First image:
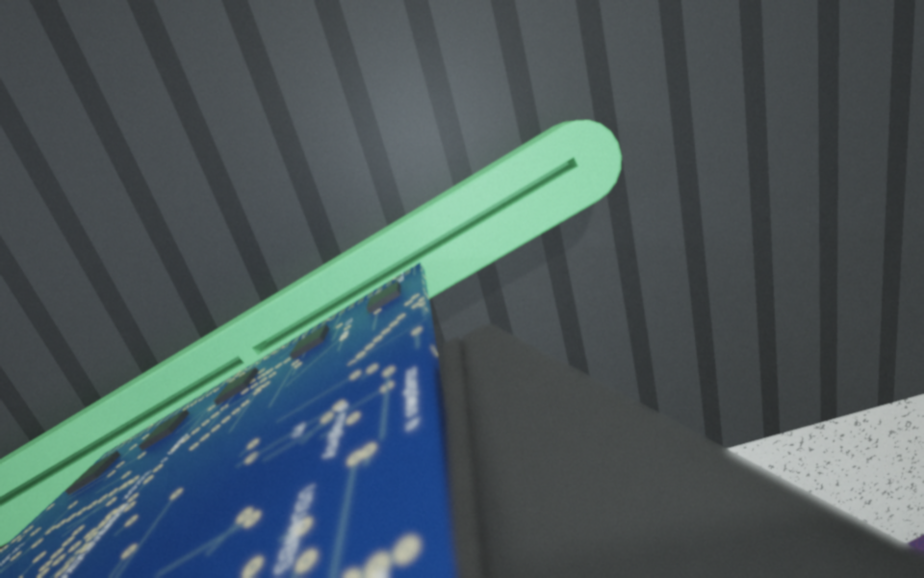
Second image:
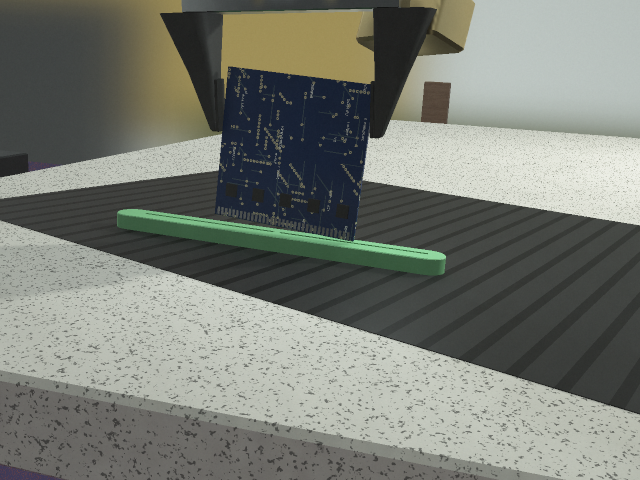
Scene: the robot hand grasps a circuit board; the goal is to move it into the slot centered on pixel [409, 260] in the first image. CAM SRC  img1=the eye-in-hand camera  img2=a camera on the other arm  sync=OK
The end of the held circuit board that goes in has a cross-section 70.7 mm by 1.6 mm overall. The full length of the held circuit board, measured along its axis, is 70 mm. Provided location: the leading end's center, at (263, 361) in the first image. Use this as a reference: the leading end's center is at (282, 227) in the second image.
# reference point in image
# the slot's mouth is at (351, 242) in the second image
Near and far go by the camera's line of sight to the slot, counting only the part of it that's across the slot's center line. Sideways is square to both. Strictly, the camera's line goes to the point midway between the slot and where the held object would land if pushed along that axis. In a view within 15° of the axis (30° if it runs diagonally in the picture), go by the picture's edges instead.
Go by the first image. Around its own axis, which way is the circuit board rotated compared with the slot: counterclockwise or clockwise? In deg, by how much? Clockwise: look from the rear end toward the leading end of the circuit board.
0 degrees

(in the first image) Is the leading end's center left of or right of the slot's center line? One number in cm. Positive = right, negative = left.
-1.59

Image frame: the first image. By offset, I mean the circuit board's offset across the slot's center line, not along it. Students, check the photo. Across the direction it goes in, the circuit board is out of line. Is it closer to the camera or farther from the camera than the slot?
Farther

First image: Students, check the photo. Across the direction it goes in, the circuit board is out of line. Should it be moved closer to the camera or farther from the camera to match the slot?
Closer

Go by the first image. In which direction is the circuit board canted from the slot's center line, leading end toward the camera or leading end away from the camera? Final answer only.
away

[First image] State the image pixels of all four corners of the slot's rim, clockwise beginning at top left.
(256, 345), (568, 160), (573, 169), (262, 352)

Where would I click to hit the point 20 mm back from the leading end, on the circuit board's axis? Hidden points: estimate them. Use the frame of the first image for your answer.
(222, 415)

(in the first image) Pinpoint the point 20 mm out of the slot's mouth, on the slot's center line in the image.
(405, 294)

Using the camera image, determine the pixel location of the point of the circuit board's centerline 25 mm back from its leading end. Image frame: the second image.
(288, 174)

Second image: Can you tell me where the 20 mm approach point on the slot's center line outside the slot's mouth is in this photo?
(353, 199)

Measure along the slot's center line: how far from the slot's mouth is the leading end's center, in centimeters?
0.32 cm

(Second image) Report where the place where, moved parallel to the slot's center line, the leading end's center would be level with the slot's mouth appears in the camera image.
(281, 233)

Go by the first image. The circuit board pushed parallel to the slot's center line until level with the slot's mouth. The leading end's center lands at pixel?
(268, 353)

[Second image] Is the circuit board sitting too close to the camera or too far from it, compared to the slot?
Too far

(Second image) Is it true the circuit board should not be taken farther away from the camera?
Yes
